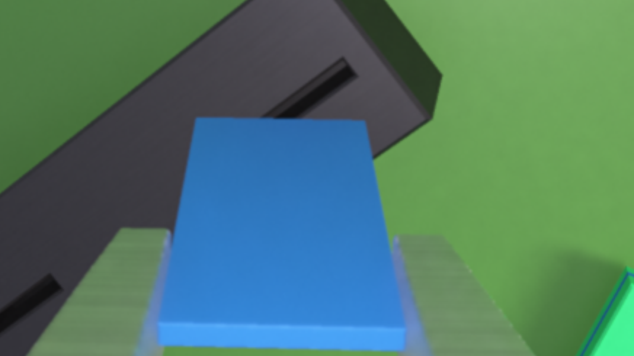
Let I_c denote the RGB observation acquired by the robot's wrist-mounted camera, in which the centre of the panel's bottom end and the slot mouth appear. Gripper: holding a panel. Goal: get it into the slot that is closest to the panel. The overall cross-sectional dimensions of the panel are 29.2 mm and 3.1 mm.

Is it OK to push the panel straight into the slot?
Not yet. Tilt the panel's tail end 11° left and 6° toward the top of the picture, pivoting on its leading end. Roll it 40° counterclockwise, as seen from its tail end. Shift the panel 2.8 mm left and 3.6 mm toward the bottom of the picture. Then push it straight in.
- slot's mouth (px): (288, 112)
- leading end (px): (280, 126)
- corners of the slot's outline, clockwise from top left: (224, 147), (342, 61), (353, 76), (235, 161)
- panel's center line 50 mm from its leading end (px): (280, 266)
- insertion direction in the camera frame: [0.22, -0.24, 0.95]
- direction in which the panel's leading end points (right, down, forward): [0.03, -0.35, 0.94]
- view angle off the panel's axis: 22°
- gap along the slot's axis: 22.8 mm
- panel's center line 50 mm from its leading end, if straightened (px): (209, 227)
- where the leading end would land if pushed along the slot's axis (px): (302, 95)
